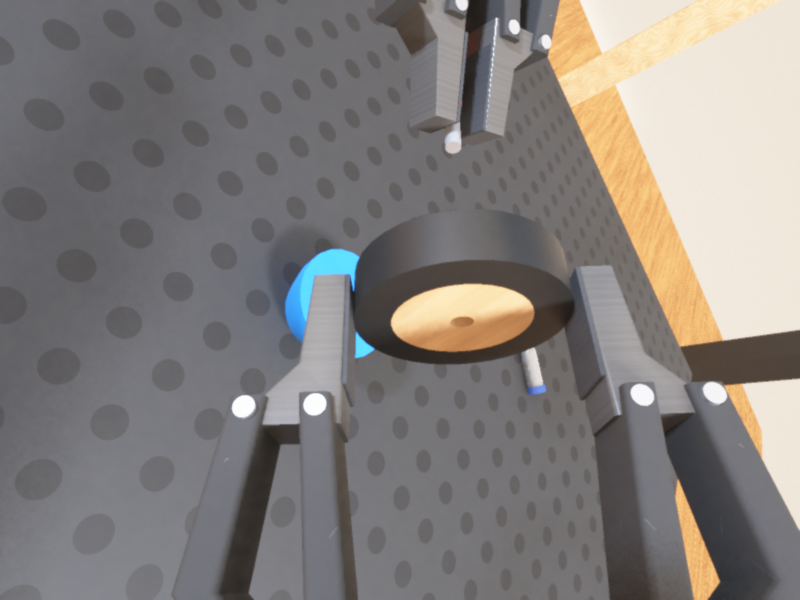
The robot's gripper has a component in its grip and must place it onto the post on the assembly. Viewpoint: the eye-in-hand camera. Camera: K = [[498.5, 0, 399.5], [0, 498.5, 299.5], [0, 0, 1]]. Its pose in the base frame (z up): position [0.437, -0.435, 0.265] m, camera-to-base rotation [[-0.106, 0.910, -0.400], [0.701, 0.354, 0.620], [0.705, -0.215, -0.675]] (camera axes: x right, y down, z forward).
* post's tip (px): (453, 147)
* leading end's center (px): (457, 274)
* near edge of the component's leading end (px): (454, 207)
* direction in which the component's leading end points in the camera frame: [-0.02, -0.86, 0.50]
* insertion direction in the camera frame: [0.02, -0.87, 0.50]
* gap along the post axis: 51.1 mm
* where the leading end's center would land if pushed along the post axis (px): (451, 142)
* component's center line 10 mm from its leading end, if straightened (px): (458, 306)
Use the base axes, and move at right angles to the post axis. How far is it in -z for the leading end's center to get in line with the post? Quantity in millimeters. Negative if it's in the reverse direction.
0.8
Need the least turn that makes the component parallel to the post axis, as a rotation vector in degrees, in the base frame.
[0, 2, -1]
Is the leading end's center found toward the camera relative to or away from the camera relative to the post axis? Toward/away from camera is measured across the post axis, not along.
toward
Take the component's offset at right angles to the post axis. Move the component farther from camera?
Yes
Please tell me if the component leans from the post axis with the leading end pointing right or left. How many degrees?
left, 2.4°
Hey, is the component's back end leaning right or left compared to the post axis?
right
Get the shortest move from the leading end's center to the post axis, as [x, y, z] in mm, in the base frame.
[0.2, 1.9, -0.8]
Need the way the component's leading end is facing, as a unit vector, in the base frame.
[-0.99, -0.01, -0.17]
